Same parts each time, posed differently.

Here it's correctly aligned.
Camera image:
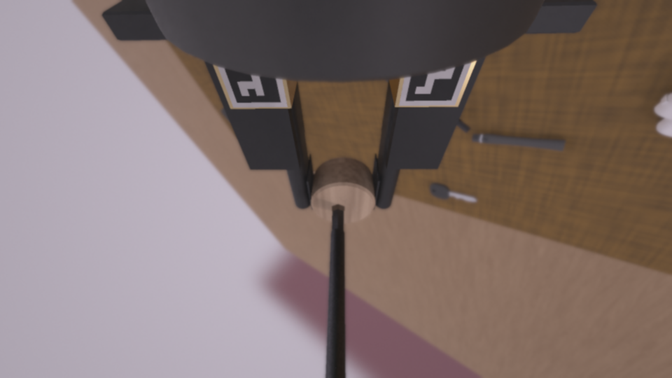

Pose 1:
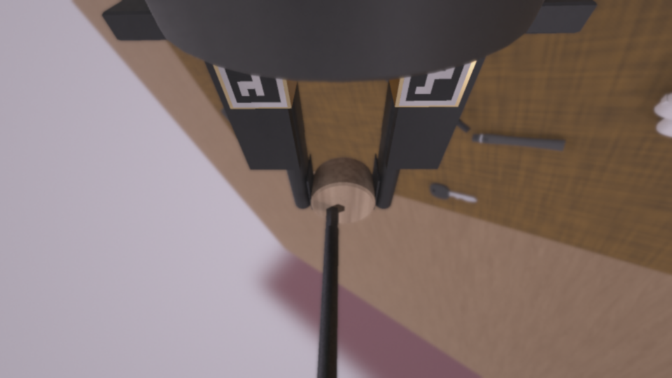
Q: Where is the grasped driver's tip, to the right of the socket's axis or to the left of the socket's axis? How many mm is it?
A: Left, 2 mm
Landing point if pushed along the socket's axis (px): (332, 209)

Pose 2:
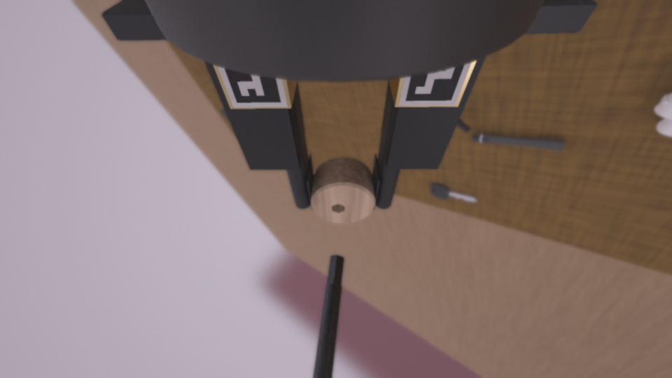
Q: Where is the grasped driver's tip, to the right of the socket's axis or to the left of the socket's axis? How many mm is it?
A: 0 mm
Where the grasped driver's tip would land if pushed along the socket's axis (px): (338, 206)

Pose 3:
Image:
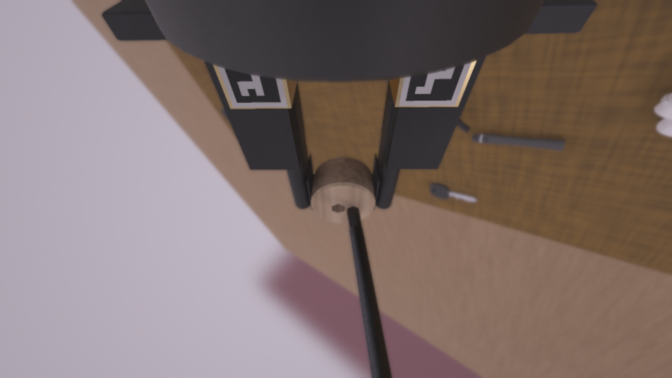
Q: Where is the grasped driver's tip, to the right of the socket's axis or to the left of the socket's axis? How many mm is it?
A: Right, 6 mm
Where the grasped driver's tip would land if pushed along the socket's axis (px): (352, 208)

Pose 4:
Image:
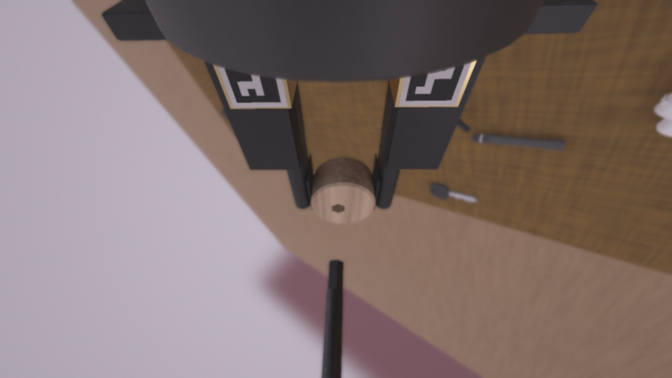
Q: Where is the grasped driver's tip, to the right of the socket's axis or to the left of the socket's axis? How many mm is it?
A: 0 mm
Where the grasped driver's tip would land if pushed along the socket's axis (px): (337, 206)

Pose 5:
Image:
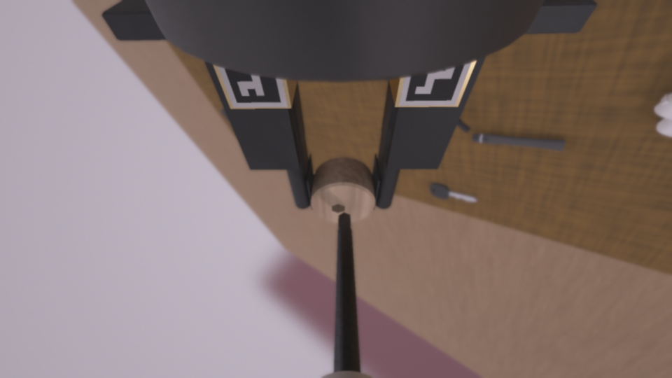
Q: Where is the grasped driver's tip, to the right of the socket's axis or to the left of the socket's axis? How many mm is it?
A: Right, 3 mm
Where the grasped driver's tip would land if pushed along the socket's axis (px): (344, 208)

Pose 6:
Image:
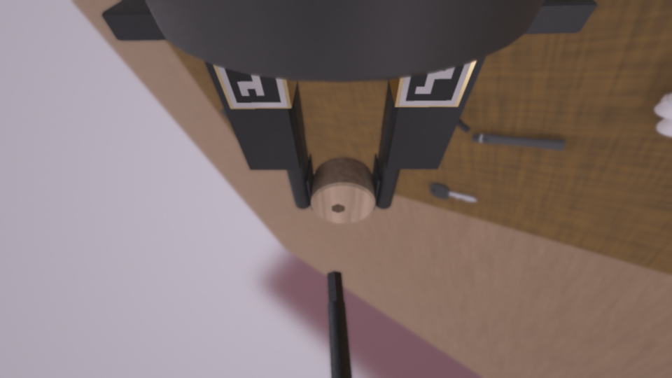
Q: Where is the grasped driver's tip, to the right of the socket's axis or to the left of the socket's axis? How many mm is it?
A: Left, 1 mm
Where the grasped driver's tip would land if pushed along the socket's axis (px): (335, 206)

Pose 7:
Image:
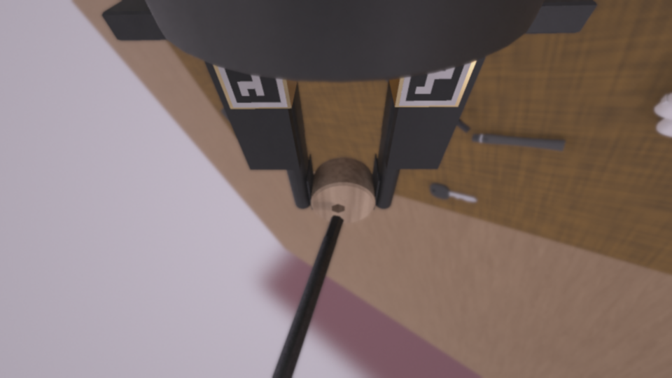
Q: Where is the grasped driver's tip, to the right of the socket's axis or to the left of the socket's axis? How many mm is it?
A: 0 mm
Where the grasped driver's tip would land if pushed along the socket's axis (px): (337, 208)
